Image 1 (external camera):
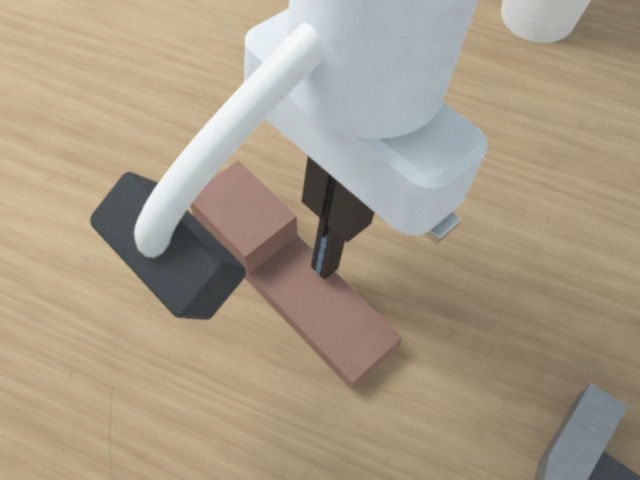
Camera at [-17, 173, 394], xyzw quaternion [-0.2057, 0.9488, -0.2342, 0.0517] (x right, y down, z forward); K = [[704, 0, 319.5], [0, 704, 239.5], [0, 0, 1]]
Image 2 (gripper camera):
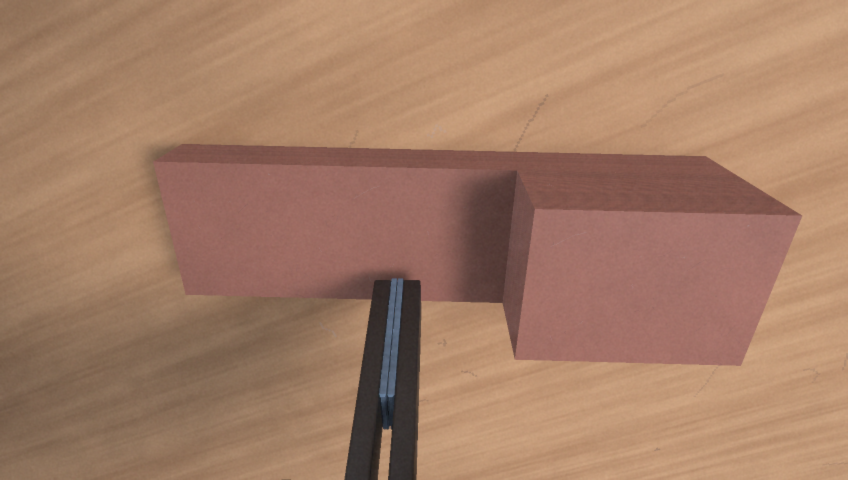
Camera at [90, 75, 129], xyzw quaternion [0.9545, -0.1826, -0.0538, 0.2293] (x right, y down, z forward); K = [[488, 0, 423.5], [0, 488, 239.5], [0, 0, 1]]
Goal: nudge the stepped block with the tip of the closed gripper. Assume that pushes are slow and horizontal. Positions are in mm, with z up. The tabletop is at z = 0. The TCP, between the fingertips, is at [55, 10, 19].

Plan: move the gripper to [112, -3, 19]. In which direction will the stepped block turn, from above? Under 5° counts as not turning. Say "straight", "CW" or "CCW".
CCW

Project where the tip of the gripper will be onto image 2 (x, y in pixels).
[622, 267]

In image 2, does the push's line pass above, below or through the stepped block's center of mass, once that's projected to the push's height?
Below it
